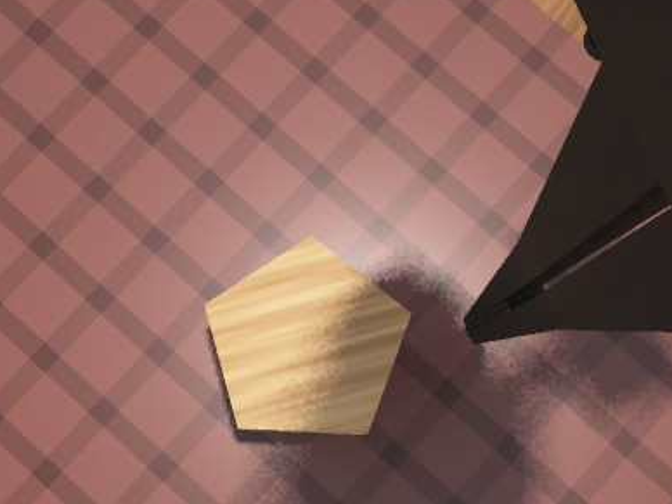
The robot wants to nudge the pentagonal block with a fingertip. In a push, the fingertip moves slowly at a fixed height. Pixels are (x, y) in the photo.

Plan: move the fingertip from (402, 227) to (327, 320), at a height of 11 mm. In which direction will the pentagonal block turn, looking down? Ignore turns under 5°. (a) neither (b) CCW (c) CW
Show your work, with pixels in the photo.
In the photo, it goes mostly down.
The center of mass is at (306, 348).
The push's line passes through the center of mass.
Pushing down, through the center of mass, slides it with almost no turn.
Answer: a
